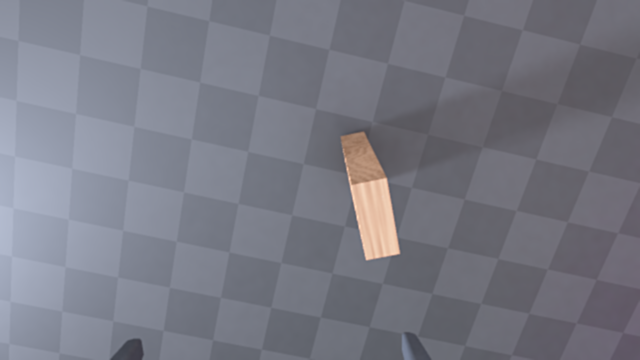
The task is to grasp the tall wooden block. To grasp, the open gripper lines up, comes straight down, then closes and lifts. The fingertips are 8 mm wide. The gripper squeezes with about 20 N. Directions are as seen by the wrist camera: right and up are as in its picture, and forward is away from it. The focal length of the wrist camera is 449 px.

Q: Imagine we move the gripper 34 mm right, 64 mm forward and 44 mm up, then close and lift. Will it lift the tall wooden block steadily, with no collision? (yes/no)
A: yes

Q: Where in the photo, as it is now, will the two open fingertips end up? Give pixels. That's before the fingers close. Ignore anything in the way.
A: (282, 187) and (454, 182)

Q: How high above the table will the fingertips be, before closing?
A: 48 mm
